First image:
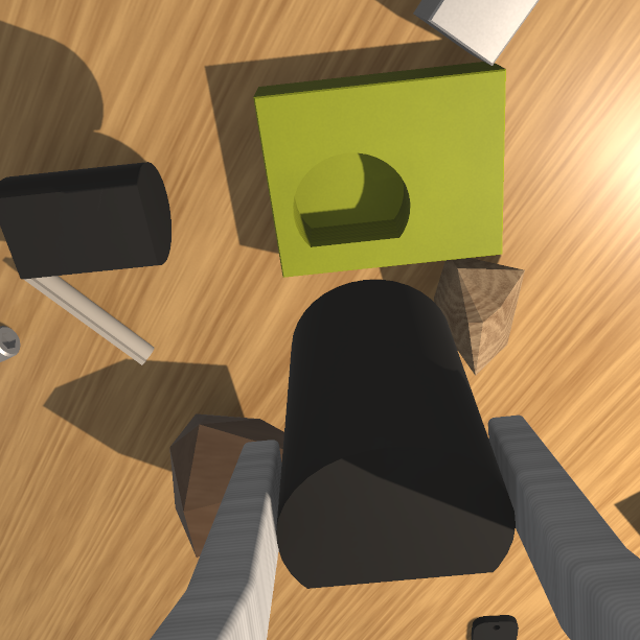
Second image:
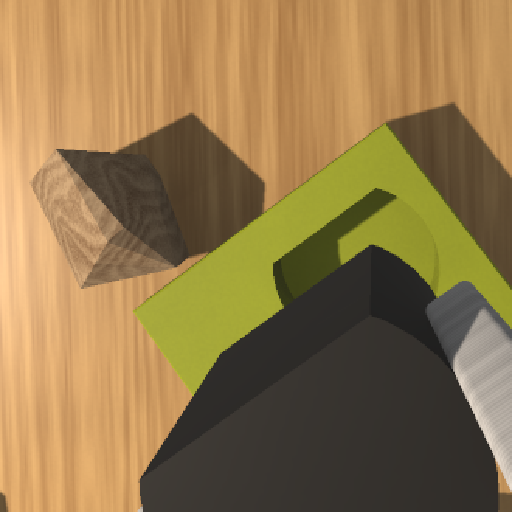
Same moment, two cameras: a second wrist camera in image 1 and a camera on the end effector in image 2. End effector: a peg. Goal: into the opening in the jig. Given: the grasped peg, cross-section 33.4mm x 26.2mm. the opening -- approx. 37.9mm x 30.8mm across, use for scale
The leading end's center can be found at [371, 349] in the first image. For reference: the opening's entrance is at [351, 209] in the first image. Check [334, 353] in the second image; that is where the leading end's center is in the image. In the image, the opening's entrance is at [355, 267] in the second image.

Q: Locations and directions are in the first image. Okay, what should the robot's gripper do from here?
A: It's lined up and straight, so guide it straight in.
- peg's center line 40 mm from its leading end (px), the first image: [392, 511]
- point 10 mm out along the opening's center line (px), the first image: [353, 221]
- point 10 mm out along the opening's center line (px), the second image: [353, 276]
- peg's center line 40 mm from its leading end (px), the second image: [316, 465]
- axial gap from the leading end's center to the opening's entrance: 74.5 mm
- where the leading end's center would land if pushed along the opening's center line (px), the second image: [351, 262]
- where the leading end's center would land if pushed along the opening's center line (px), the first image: [352, 213]
